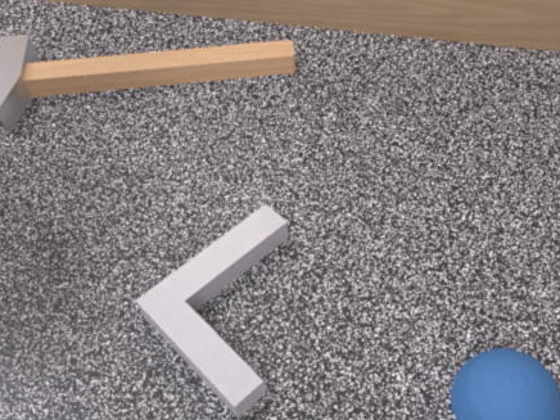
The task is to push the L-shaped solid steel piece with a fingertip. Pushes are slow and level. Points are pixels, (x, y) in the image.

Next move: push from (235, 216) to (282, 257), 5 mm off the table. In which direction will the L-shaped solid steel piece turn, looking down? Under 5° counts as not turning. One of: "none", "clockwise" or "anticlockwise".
clockwise
